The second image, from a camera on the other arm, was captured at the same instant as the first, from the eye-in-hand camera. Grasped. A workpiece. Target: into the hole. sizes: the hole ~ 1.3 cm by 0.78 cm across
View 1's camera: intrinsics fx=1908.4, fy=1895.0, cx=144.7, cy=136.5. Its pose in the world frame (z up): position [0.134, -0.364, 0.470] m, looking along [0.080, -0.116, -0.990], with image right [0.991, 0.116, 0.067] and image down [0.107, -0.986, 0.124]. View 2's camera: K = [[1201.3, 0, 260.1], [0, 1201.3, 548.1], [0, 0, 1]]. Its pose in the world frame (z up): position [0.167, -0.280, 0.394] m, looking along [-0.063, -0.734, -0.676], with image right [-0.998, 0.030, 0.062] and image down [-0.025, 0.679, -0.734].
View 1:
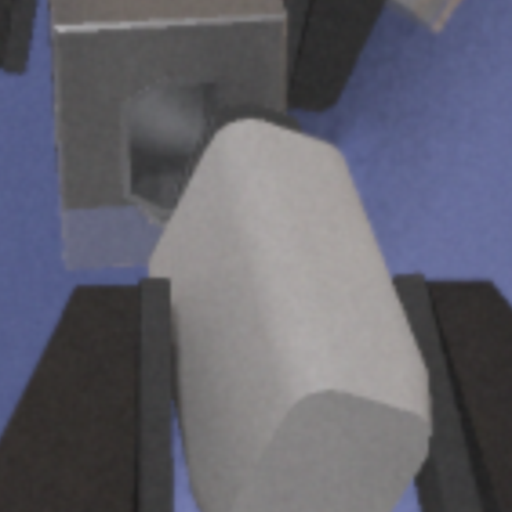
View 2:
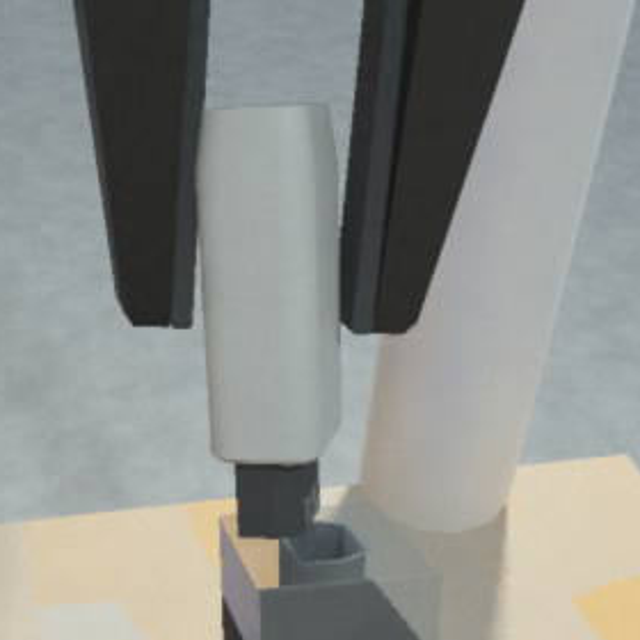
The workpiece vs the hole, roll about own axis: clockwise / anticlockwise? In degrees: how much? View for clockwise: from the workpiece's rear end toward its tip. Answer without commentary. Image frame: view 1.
clockwise, 25°

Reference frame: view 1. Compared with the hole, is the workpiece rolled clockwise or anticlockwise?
clockwise
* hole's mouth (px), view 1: [172, 148]
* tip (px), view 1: [229, 161]
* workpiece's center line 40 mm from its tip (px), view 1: [310, 442]
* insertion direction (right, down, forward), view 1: [-0.08, -0.49, 0.87]
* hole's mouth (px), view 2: [322, 540]
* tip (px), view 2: [281, 521]
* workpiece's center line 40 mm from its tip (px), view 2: [268, 159]
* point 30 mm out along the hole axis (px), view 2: [322, 282]
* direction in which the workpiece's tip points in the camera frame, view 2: [0.04, 0.93, 0.36]
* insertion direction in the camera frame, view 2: [0.02, 0.94, 0.35]
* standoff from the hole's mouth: 2.9 mm
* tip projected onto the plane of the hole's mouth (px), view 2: [282, 544]
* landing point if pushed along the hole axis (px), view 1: [226, 145]

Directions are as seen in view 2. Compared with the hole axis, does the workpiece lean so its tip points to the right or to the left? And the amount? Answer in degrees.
right, 1°

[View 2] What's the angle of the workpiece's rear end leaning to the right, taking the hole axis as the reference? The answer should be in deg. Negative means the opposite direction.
-1

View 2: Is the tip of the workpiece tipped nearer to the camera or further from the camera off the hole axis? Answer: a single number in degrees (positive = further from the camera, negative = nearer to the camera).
0
